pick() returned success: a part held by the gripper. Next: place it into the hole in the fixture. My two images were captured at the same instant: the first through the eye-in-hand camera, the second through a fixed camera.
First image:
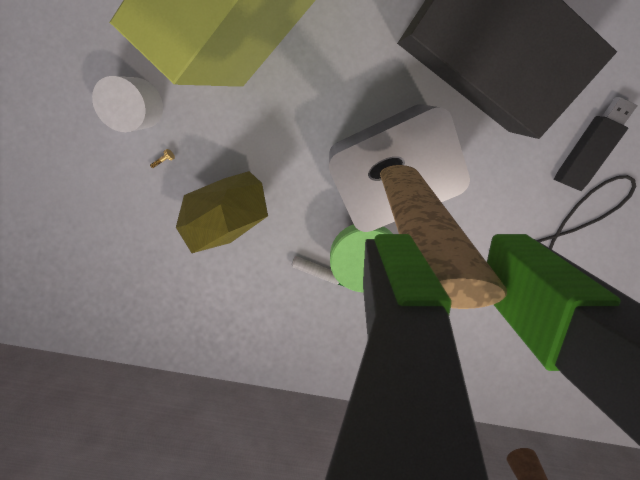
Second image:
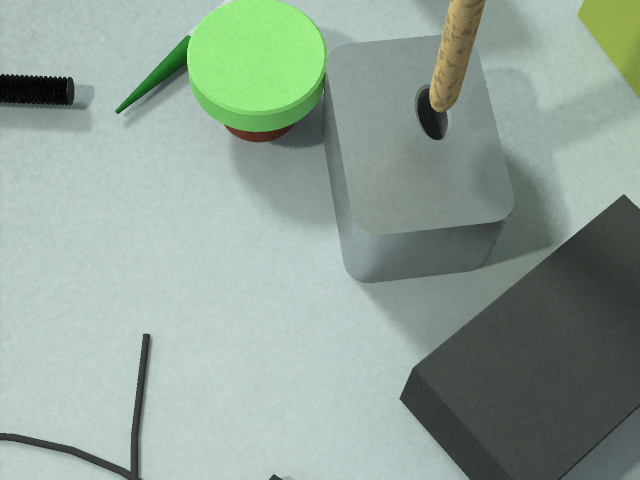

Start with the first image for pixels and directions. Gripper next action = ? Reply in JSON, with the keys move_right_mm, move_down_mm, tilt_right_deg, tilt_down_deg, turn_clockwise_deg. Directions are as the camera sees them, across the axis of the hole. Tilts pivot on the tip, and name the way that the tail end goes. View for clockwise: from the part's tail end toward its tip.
{"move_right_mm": -3.2, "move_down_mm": 1.7, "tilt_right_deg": 3, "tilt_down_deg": -1, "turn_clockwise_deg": -25}
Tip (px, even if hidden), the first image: (399, 173)
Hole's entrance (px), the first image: (386, 168)
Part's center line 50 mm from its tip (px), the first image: (417, 208)
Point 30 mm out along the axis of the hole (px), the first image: (396, 182)
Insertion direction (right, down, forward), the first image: [0.03, -0.40, 0.91]
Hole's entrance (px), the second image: (433, 112)
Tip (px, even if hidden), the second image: (445, 88)
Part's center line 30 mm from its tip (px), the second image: (463, 19)
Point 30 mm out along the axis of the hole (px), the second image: (448, 55)
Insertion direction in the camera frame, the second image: [-0.04, 0.41, 0.91]
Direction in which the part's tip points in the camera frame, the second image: [-0.04, 0.46, 0.89]
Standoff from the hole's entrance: 19 mm
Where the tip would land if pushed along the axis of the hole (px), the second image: (435, 122)
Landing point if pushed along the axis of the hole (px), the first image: (392, 165)
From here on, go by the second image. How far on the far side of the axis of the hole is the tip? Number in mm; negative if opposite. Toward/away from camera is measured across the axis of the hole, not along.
-3
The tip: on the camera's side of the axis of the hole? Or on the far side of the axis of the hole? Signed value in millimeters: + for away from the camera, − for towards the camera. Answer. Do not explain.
-3
